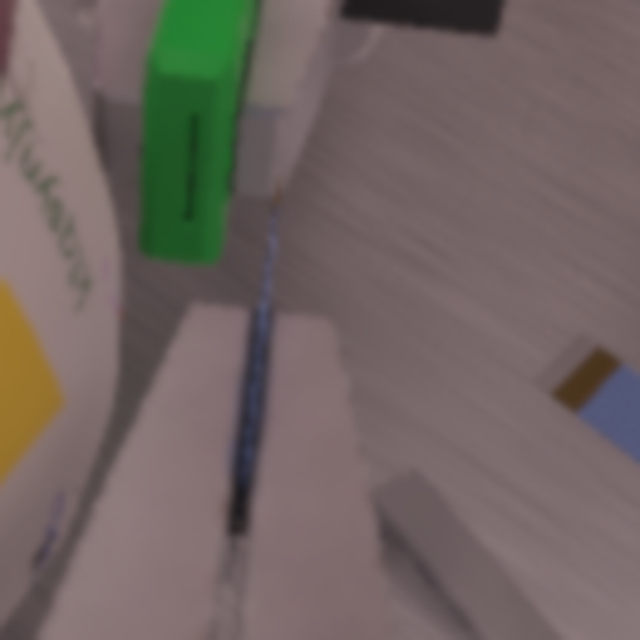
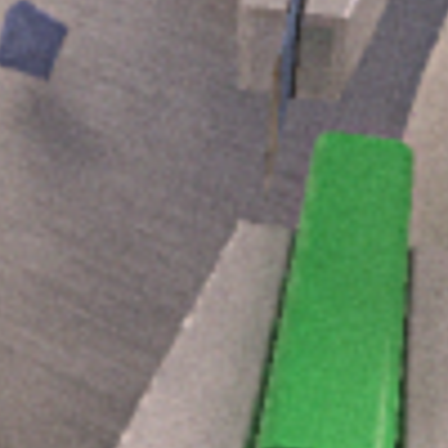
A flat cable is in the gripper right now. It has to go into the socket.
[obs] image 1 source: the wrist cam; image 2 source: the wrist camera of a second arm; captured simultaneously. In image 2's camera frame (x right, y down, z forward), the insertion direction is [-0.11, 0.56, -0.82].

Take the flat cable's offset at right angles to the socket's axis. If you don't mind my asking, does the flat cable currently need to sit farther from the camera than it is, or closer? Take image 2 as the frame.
farther
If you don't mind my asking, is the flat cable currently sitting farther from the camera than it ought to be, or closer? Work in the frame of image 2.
closer
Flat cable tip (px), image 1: (274, 215)
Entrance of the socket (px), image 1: (191, 171)
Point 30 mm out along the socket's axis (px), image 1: (161, 311)
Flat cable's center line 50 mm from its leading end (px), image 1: (239, 512)
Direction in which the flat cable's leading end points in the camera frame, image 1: [0.08, -0.60, 0.80]
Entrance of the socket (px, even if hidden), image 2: (344, 232)
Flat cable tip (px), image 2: (267, 148)
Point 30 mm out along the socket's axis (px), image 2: (363, 104)
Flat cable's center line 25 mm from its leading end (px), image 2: (290, 54)
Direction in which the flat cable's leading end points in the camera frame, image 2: [-0.11, 0.56, -0.82]
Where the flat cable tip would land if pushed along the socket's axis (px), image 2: (253, 202)
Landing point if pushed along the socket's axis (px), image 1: (280, 164)
